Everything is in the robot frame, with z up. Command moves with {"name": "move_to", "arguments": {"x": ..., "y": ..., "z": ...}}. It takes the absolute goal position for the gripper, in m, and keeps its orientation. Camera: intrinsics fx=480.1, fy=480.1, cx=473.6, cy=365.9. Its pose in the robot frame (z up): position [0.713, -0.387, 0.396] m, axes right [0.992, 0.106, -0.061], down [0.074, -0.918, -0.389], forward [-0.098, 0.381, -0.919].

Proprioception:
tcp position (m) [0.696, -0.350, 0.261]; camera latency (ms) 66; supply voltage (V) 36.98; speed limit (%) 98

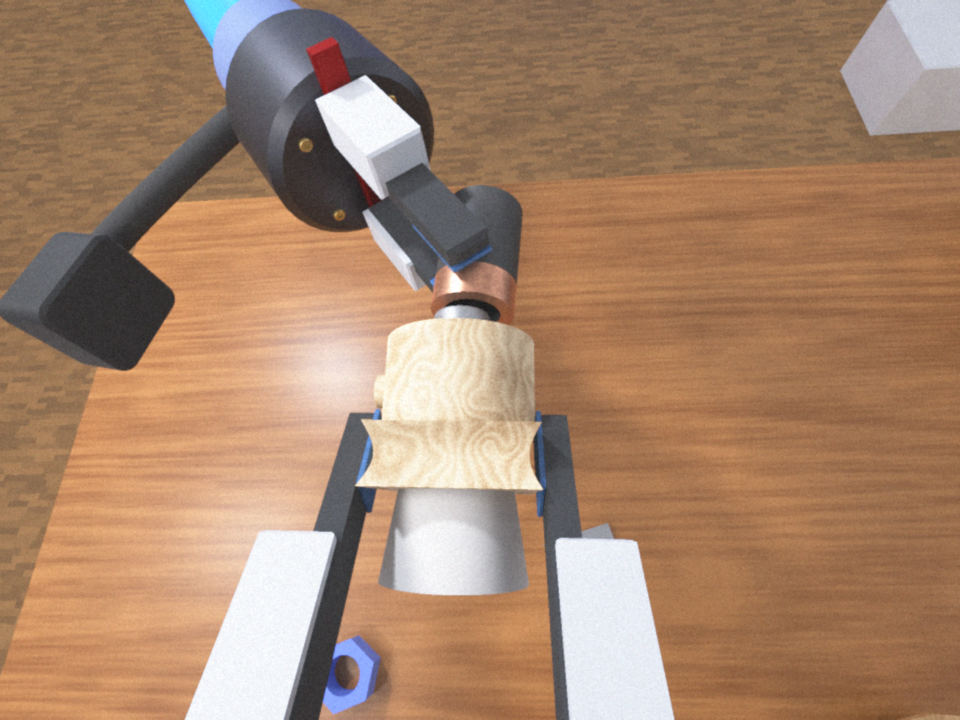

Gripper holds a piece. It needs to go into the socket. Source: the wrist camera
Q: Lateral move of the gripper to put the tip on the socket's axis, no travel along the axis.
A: {"name": "move_to", "arguments": {"x": 0.699, "y": -0.350, "z": 0.258}}
